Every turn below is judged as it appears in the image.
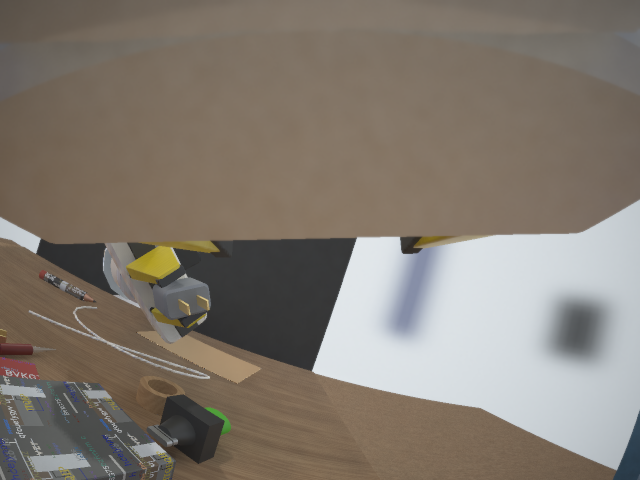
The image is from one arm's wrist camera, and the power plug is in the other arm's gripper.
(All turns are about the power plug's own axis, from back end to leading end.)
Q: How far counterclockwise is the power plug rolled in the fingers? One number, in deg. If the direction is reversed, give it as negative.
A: -21.4
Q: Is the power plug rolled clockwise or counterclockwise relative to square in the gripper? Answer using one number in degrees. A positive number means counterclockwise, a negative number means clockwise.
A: -21.4
